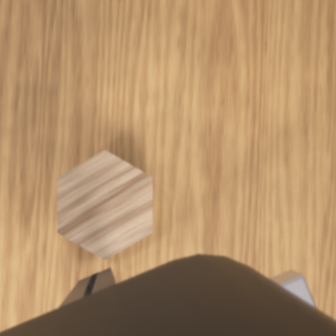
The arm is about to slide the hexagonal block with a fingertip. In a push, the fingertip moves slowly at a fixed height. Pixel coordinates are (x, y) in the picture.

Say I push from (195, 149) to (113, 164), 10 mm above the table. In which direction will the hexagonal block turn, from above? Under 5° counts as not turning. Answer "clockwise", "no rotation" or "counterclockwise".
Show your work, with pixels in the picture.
In the picture, it goes mostly left.
The center of mass is at (106, 203).
The push's line passes above the center of mass.
Pushing left, above the center of mass, turns it counterclockwise.
Answer: counterclockwise
